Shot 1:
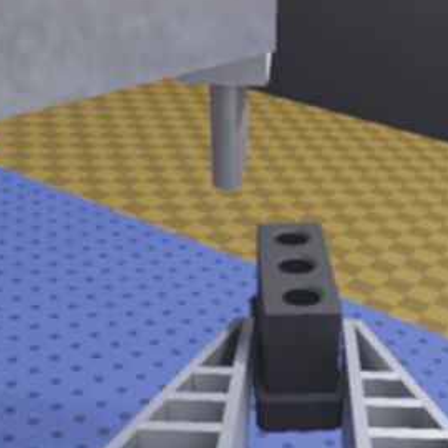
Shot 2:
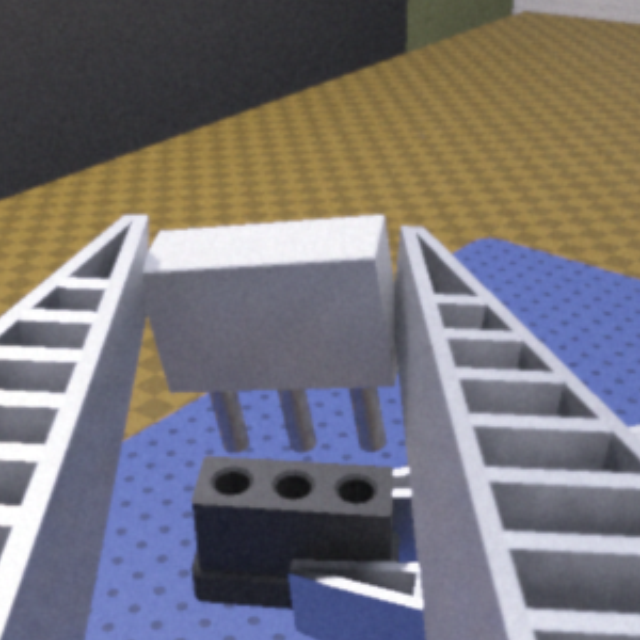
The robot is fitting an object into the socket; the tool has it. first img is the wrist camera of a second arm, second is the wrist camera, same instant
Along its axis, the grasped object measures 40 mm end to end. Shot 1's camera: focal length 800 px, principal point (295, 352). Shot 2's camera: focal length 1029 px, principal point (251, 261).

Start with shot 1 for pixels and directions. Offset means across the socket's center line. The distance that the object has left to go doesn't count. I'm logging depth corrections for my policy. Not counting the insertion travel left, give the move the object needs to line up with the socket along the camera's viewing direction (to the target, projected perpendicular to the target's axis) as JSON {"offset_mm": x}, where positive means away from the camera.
{"offset_mm": 4.4}

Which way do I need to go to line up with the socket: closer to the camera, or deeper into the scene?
Deeper into the scene.

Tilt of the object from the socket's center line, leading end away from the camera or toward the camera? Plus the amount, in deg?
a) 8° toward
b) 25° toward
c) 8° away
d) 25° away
a

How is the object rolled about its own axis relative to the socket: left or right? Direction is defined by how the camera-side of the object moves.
left

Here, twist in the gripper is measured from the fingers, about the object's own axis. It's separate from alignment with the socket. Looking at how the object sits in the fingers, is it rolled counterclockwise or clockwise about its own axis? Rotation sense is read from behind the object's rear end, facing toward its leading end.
clockwise

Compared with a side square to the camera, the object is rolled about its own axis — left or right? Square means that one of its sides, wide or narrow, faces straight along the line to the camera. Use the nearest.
left
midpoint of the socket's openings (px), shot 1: (295, 263)
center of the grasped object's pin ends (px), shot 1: (231, 169)
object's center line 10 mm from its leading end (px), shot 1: (230, 109)
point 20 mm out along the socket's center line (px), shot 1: (299, 163)
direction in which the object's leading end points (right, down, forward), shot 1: [-0.01, 0.90, 0.43]
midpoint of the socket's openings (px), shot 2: (293, 484)
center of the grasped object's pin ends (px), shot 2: (303, 443)
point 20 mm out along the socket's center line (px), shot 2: (289, 401)
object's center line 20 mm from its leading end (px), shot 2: (282, 348)
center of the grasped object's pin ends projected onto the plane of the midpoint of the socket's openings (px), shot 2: (306, 531)
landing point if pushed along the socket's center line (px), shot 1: (233, 273)

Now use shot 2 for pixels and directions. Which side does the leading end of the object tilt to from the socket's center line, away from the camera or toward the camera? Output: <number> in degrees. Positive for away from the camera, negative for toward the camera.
-1

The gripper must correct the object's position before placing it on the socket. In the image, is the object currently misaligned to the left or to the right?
To the right

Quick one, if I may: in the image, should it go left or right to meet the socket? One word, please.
left
